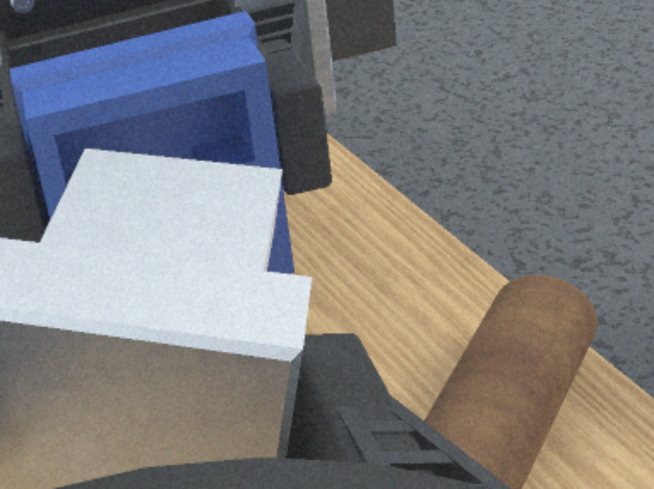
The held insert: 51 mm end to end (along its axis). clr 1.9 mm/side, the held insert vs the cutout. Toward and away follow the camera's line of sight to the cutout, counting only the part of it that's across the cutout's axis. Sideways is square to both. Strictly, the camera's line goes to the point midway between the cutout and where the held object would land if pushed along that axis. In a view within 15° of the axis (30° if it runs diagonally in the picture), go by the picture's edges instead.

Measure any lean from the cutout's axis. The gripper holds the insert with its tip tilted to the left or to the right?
The tip is tilted to the right.

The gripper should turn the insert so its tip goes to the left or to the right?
So the tip goes to the left.

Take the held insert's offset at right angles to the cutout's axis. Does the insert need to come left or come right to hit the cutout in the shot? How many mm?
Right, 1 mm

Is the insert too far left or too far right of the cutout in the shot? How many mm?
Left, 1 mm

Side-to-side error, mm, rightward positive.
-1 mm

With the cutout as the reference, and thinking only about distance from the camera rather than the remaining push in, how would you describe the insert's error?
Closer to the camera than the target

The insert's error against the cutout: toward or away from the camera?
Toward

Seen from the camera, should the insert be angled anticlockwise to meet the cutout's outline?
Yes
